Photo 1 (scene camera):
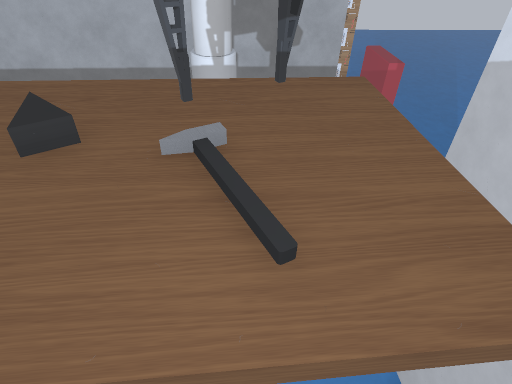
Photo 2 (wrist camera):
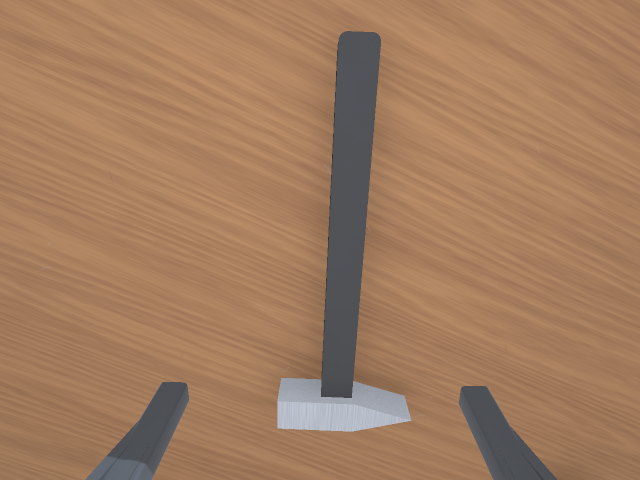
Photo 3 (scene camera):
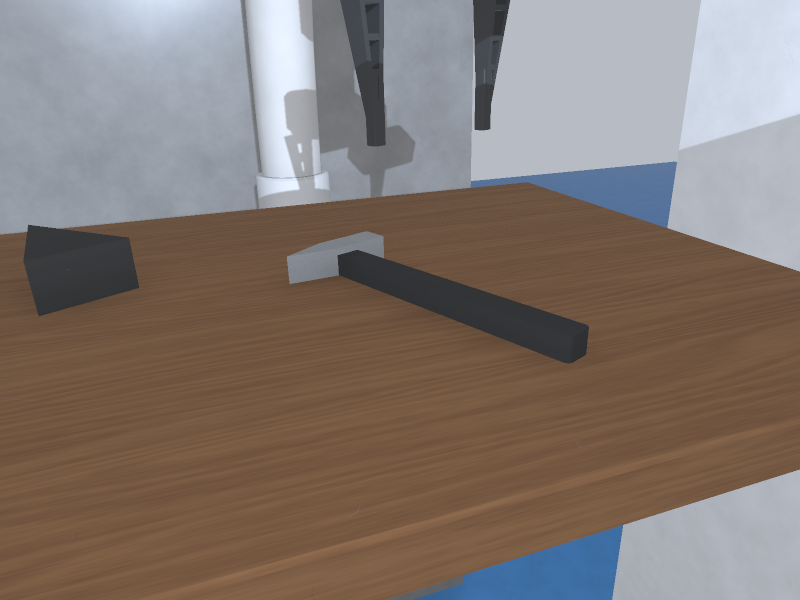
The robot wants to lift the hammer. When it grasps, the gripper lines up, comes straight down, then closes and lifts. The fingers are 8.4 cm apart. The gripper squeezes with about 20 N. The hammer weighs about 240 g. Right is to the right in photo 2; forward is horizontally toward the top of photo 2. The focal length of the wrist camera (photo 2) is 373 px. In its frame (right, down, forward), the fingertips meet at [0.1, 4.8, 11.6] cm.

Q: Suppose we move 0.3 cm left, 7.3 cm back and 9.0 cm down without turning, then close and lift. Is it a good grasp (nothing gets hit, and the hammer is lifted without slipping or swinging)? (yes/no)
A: yes

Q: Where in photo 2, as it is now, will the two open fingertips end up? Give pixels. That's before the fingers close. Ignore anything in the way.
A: [249, 383] and [388, 385]

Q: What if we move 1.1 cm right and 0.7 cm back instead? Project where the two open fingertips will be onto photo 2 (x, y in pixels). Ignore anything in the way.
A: [224, 408] and [490, 412]

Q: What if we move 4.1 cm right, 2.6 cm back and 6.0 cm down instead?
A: [321, 348] and [496, 350]

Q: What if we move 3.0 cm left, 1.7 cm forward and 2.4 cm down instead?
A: [123, 304] and [358, 306]

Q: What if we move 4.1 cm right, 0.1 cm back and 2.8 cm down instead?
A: [321, 342] and [543, 345]
